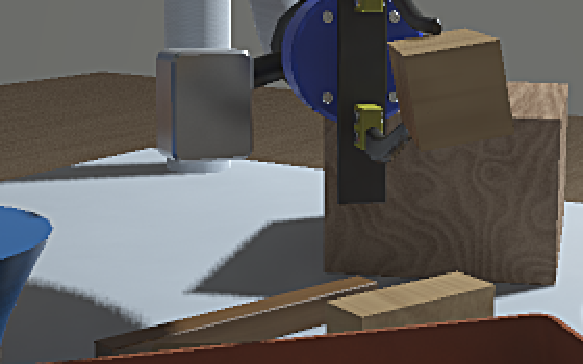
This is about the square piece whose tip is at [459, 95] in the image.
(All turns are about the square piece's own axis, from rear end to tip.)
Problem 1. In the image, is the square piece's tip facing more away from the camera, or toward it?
Toward
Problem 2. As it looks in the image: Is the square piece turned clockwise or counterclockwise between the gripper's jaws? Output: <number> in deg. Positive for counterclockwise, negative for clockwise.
+10
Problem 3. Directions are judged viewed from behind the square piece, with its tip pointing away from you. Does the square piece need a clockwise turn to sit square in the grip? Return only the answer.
No
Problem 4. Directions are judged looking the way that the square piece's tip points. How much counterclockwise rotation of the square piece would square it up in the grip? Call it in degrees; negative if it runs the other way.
+10
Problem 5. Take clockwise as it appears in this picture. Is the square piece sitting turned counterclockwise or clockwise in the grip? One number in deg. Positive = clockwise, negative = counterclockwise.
-10
